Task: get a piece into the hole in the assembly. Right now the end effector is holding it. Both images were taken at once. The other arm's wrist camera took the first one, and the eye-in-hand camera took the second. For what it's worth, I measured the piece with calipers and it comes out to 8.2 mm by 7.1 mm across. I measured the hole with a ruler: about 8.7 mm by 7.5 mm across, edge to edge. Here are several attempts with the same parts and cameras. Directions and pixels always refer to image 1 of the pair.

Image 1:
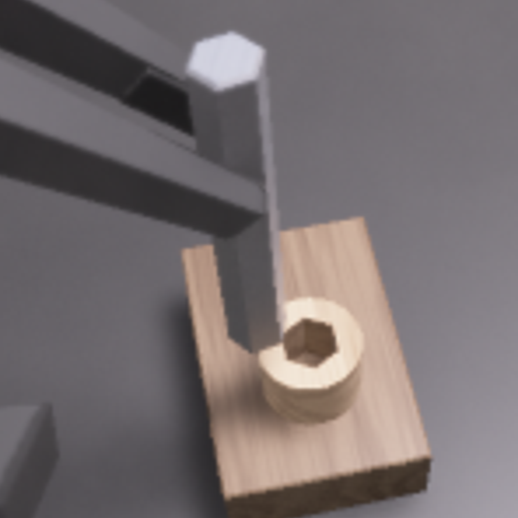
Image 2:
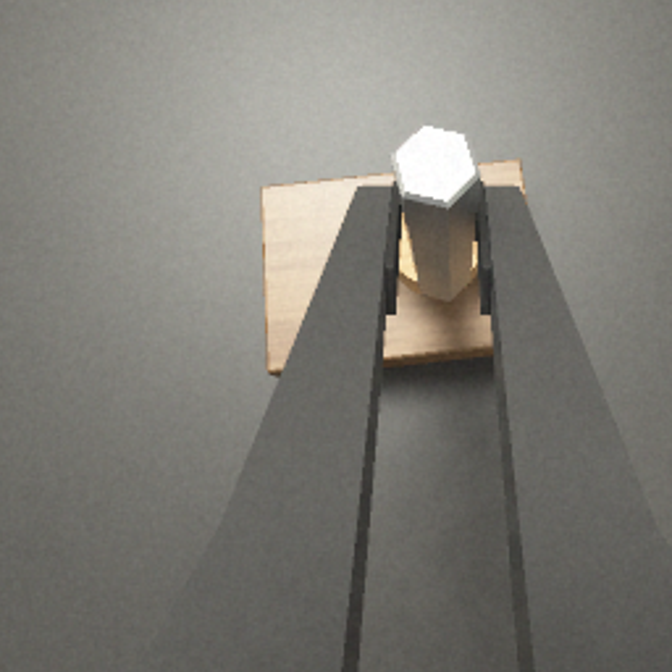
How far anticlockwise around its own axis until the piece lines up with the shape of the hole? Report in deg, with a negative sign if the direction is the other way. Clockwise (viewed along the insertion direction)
20.5
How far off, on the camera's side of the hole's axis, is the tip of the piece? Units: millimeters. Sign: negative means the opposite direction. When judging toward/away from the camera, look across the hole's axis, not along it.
1.0

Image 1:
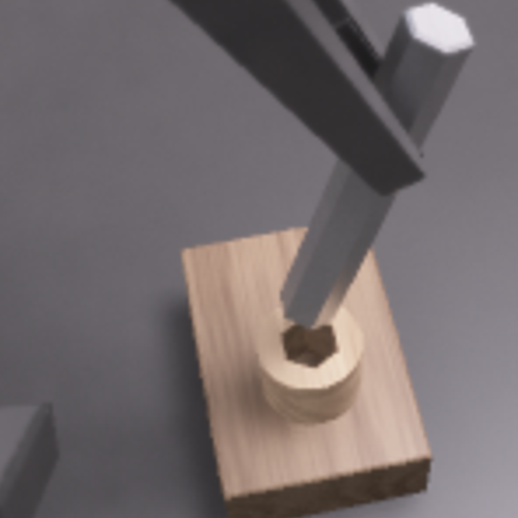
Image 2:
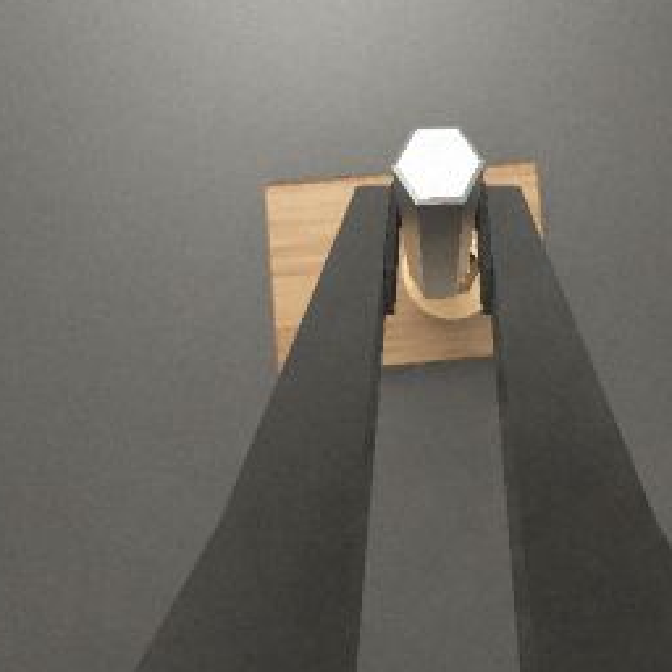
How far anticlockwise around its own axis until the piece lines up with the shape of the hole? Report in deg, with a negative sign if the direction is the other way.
2.3
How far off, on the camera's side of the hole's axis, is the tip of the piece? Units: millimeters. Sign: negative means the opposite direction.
-2.4

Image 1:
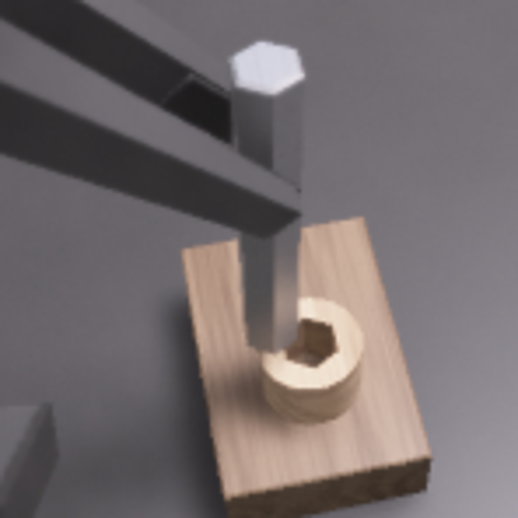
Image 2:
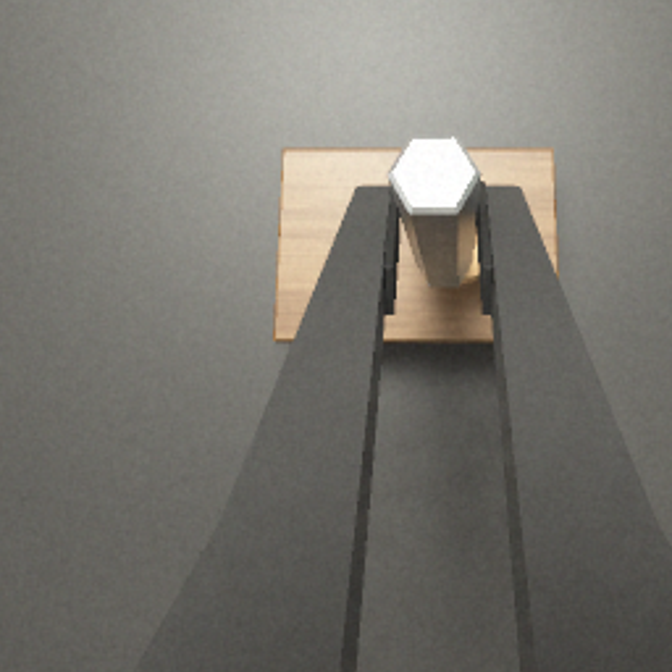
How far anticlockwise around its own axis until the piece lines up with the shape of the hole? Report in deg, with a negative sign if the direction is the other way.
0.0
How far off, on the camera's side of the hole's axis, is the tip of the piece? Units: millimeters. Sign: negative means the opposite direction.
-1.4

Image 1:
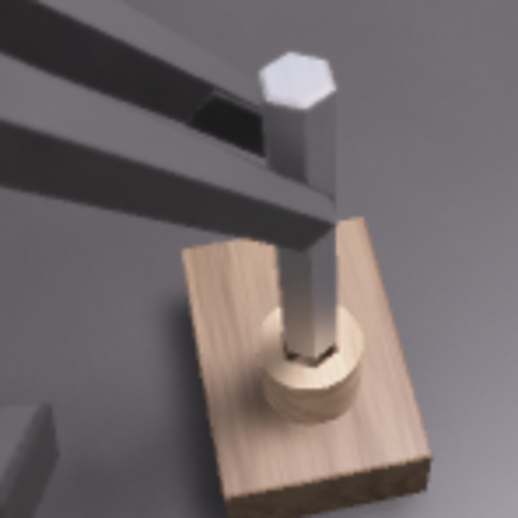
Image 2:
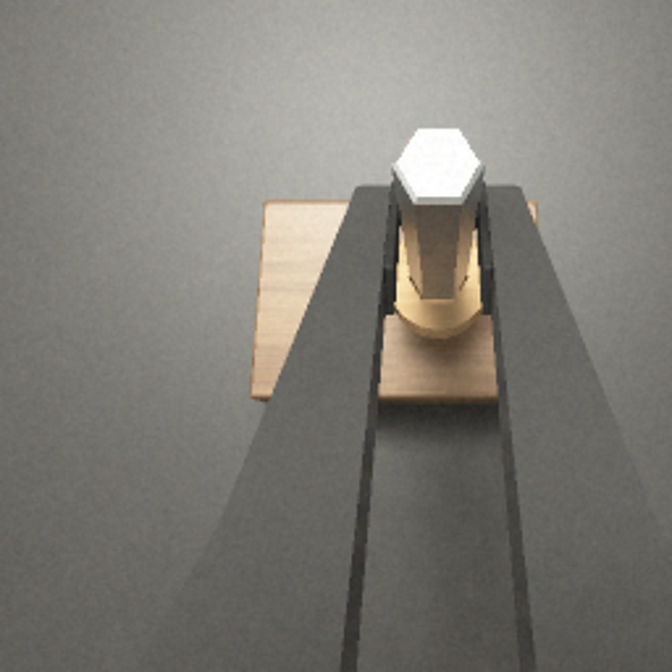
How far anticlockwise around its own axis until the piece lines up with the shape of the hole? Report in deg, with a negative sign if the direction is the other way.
0.0
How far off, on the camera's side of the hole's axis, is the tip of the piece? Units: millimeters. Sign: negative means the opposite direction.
0.0
